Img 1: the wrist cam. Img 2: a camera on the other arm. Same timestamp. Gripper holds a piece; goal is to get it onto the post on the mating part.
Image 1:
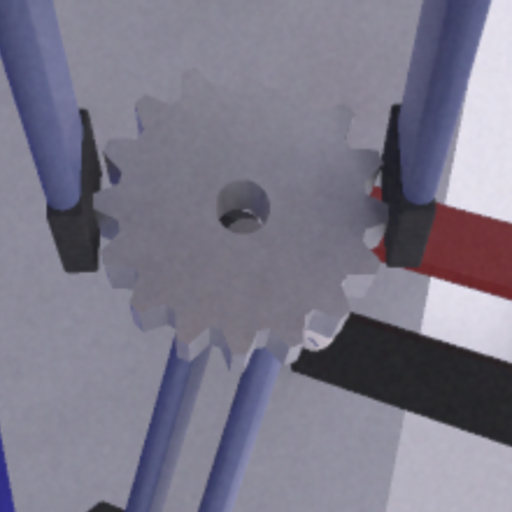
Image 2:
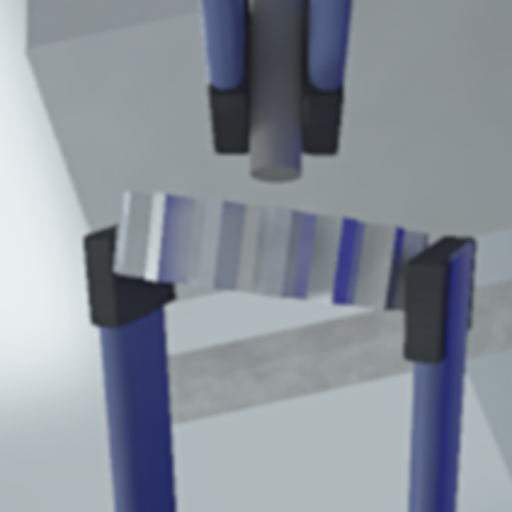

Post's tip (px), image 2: (276, 174)
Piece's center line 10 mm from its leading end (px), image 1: (242, 210)
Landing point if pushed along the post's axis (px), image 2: (277, 175)
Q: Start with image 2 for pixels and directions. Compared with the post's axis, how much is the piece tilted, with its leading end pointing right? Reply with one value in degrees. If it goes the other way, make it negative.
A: 7
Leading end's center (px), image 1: (239, 234)
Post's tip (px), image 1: (246, 242)
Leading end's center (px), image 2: (277, 215)
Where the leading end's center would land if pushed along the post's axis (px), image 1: (245, 241)
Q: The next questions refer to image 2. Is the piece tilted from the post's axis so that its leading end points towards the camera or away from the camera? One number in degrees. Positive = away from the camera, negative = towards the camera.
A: -13
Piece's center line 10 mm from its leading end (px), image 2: (268, 282)
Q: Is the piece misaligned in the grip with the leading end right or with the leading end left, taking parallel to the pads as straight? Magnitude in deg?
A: 3° right
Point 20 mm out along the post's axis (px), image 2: (275, 307)
